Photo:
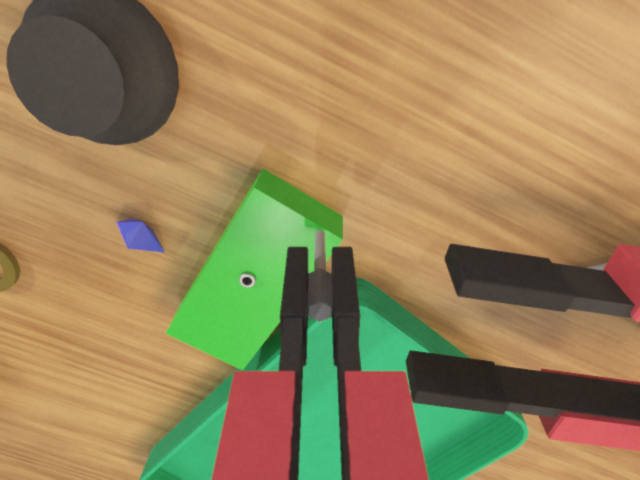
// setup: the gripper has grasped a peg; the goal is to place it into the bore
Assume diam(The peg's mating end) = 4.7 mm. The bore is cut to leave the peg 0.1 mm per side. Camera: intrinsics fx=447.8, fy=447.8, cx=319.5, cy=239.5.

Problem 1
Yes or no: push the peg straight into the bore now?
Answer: No. Tilt the peg's rear end 3° left, pivoting on its tip. Shift the peg 27.8 mm left and 33.7 mm farther from the camera. Then slide it straight in.
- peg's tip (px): [320, 234]
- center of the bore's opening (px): [247, 281]
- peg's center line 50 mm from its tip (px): [320, 308]
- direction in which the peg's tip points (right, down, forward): [0.00, -0.52, 0.85]
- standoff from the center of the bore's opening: 1.2 mm
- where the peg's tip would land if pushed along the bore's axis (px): [320, 233]
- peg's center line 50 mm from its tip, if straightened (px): [313, 303]
